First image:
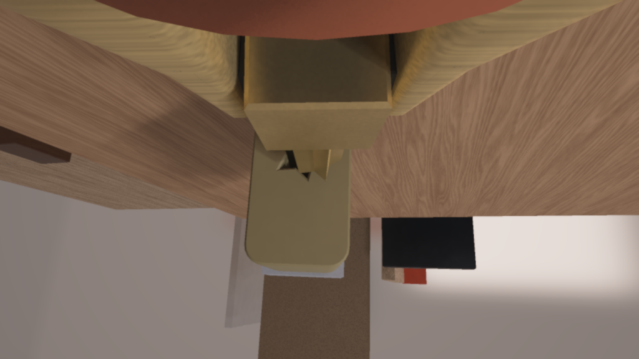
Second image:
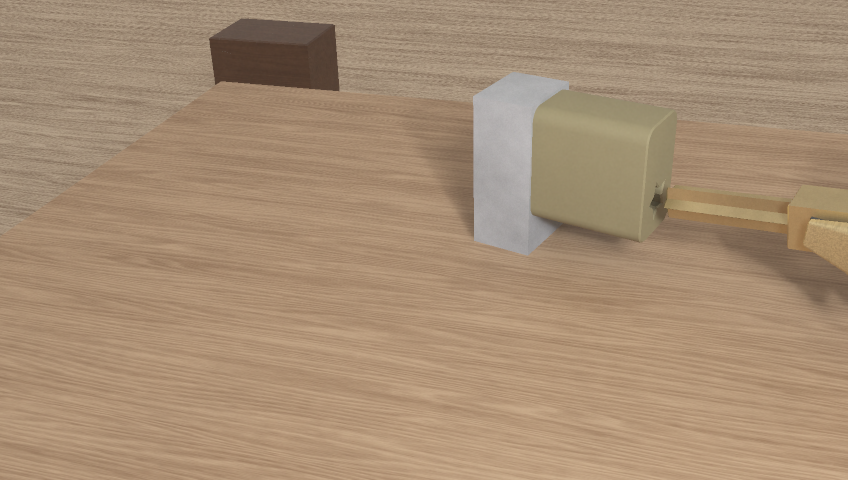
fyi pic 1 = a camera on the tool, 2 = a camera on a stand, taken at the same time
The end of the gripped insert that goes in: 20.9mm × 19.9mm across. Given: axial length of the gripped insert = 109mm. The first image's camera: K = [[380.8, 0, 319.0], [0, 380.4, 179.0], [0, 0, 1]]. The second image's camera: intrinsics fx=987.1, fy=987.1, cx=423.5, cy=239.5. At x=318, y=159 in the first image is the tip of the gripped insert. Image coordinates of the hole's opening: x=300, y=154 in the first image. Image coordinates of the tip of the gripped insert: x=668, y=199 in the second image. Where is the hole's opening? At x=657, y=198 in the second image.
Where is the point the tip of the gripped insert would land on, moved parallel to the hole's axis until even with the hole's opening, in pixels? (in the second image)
x=652, y=196
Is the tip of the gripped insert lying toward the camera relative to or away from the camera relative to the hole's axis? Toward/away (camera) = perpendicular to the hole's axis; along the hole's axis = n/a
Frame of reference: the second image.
toward
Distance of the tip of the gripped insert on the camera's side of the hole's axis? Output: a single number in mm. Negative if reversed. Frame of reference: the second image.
10.8
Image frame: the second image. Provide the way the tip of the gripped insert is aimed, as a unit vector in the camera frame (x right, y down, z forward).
[-0.83, -0.15, 0.54]
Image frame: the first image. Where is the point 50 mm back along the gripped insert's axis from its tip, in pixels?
x=317, y=128
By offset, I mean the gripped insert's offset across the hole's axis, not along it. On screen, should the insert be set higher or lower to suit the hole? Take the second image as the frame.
lower
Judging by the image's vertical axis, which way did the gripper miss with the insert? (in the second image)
Up
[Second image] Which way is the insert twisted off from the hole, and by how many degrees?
Counterclockwise, 3°
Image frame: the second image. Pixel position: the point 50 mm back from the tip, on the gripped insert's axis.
x=749, y=210
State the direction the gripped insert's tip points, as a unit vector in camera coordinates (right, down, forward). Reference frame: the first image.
[0.00, 0.16, 0.99]
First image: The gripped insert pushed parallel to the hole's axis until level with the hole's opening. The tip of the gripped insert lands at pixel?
x=318, y=166
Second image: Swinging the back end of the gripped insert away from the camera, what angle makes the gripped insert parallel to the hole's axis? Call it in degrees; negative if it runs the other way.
3
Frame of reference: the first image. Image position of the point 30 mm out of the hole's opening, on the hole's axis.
x=297, y=131
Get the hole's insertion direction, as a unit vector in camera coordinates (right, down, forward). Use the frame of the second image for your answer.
[-0.84, -0.24, 0.49]
